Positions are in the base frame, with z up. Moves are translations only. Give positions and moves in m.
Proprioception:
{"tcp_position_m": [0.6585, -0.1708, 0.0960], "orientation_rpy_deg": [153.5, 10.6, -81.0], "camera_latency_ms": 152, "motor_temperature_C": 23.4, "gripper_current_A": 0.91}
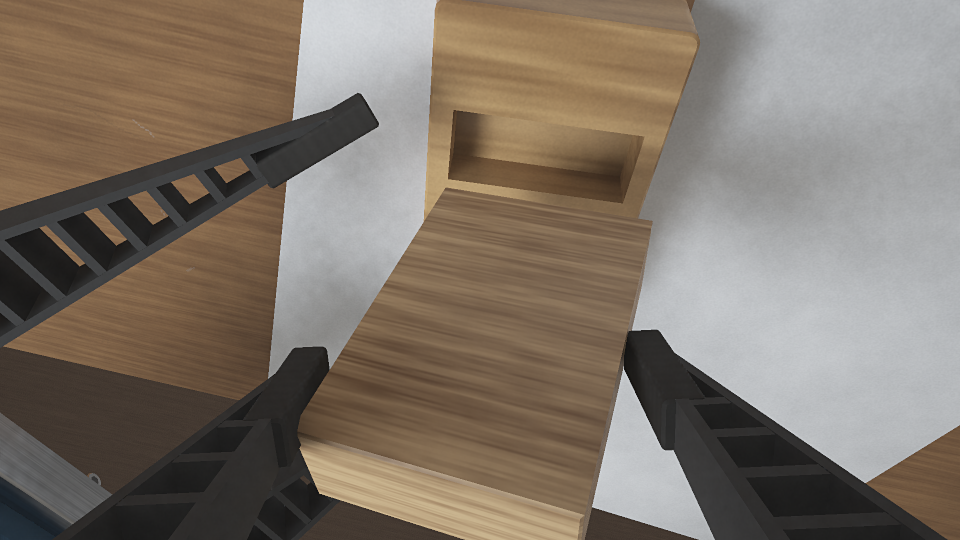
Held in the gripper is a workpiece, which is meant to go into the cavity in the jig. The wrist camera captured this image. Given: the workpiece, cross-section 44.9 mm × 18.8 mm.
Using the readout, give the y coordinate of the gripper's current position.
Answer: -0.1708

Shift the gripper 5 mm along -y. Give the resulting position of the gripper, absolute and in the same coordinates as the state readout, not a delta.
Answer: [0.6585, -0.1758, 0.0960]
